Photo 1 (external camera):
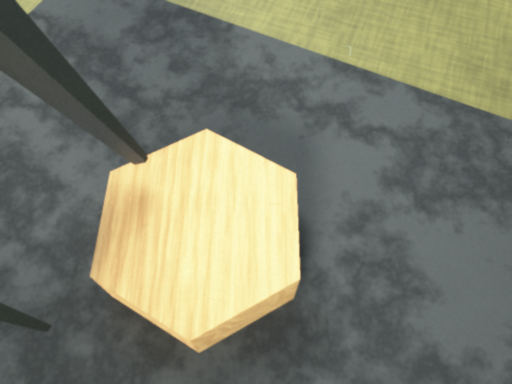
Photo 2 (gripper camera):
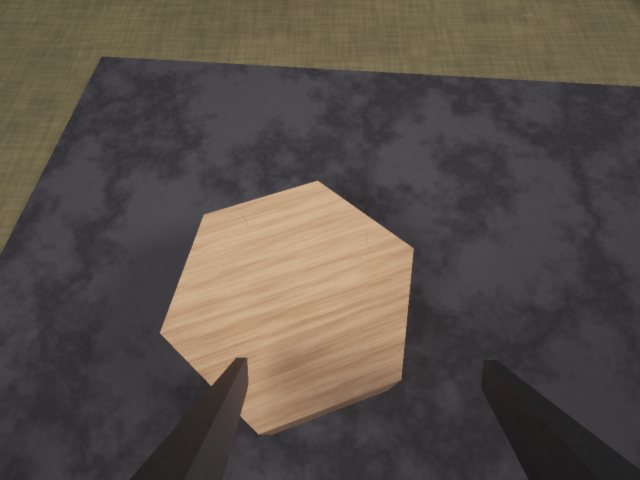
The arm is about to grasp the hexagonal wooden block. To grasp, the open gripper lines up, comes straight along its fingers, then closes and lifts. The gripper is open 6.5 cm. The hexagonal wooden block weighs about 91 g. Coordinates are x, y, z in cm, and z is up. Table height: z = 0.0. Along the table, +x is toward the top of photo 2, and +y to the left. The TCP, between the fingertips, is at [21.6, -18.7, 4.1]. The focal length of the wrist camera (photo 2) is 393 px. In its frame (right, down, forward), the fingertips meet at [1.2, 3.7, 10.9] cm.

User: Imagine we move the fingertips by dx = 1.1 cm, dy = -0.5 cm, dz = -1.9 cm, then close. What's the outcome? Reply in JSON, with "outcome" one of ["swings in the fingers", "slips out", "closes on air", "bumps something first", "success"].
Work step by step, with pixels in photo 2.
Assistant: Open fingertips: [274, 345] and [469, 347]
Their height above the table: 2.1 cm
Way in: a finger hits the hexagonal wooden block at [262, 376].
Answer: {"outcome": "bumps something first"}
